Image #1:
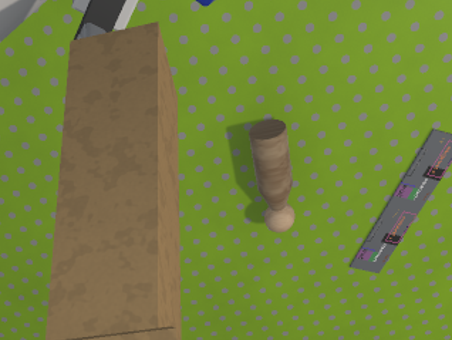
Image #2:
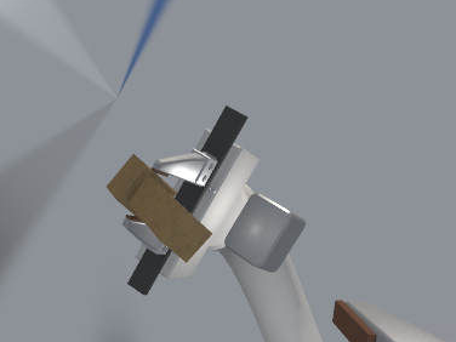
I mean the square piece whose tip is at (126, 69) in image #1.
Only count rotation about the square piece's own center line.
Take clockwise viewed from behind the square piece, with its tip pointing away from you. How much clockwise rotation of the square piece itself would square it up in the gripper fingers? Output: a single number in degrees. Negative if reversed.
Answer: 13.3

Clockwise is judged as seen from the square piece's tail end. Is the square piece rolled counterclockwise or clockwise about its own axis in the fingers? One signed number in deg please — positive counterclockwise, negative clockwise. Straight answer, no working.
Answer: 13.3

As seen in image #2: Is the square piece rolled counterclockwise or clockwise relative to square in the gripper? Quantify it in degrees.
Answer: 13.3° clockwise

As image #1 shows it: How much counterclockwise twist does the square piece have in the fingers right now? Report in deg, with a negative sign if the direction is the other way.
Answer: 13.3
